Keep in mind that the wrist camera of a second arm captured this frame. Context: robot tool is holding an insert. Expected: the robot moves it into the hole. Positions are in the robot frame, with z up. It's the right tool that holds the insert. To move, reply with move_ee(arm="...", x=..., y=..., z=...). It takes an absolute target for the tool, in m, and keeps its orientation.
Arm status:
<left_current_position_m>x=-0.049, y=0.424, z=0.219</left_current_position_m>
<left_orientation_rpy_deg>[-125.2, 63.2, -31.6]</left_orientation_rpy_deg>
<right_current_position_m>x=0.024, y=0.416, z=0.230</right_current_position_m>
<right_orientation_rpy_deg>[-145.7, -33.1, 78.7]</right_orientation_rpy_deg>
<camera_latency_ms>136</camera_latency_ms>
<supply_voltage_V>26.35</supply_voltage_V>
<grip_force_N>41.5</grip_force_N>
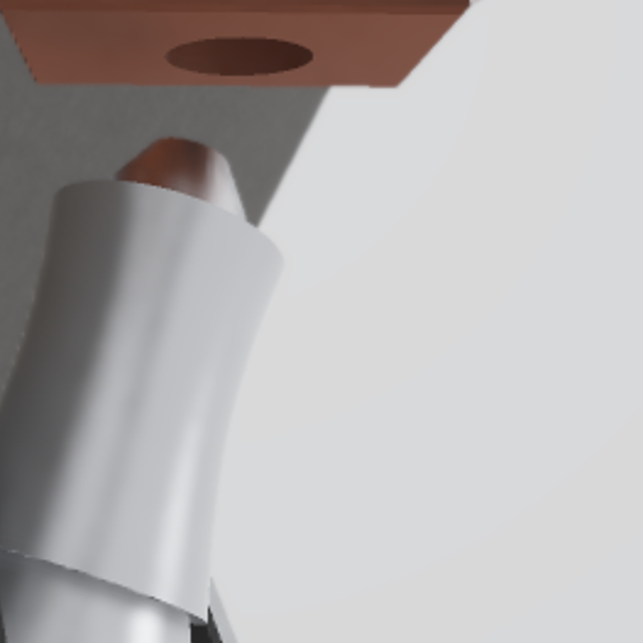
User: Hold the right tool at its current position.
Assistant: move_ee(arm="right", x=0.024, y=0.416, z=0.230)
